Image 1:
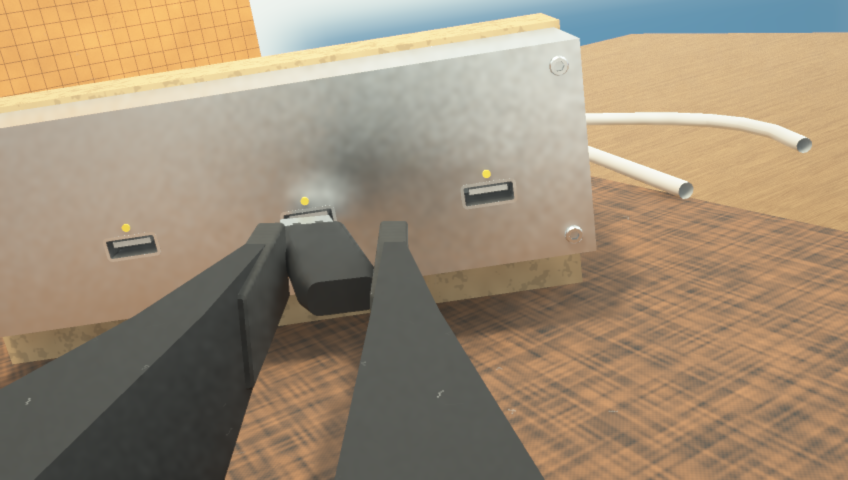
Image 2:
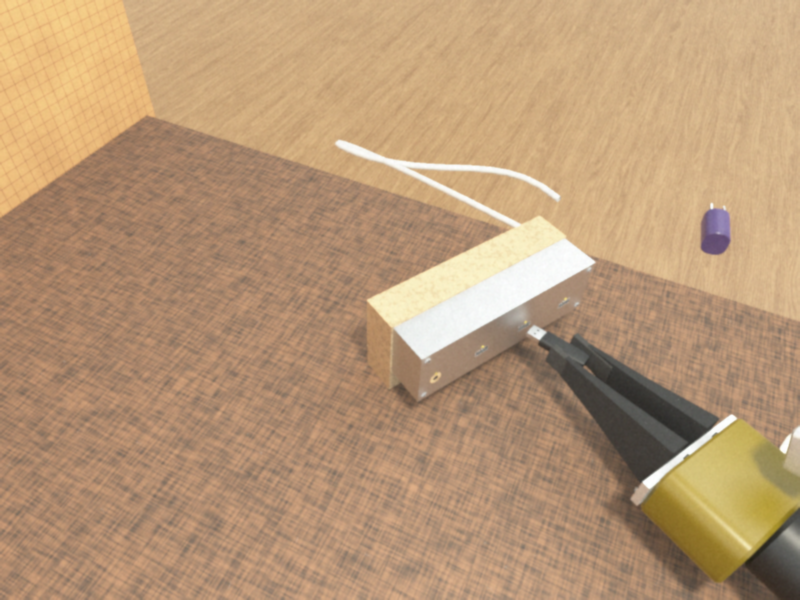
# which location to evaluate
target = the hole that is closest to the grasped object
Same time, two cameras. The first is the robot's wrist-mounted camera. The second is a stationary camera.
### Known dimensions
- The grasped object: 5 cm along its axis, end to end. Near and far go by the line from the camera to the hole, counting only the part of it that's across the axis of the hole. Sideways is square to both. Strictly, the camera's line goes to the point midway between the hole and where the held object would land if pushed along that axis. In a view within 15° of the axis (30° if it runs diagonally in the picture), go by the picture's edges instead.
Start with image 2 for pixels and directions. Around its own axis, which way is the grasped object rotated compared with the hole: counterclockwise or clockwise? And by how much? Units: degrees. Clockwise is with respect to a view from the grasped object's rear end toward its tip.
clockwise, 8°

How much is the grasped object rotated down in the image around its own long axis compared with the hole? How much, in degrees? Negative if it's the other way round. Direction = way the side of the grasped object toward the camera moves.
-8

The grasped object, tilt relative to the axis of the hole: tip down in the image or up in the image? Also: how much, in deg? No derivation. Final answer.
down, 13°

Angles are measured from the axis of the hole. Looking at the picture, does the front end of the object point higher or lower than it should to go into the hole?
lower

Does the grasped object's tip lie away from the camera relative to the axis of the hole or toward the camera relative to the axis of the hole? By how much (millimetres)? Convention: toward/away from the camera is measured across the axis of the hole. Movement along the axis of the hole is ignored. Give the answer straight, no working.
toward, 0.6 mm

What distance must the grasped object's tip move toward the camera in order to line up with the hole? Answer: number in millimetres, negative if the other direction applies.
-0.6

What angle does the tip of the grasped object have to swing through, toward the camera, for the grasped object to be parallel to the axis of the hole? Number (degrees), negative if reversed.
-9

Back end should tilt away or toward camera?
toward
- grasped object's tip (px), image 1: (305, 225)
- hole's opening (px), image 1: (309, 220)
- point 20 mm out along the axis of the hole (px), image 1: (298, 247)
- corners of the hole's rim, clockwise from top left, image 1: (282, 215), (331, 207), (334, 226), (286, 233)
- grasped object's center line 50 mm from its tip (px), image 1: (342, 295)
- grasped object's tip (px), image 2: (529, 330)
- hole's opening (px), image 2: (524, 326)
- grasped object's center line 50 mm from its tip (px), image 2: (585, 362)
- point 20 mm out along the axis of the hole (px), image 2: (541, 342)
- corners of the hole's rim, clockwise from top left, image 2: (519, 327), (530, 321), (529, 324), (518, 331)
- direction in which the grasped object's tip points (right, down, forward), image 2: [-0.78, -0.48, 0.41]
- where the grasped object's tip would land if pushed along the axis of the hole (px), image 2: (524, 325)
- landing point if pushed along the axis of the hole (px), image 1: (308, 217)
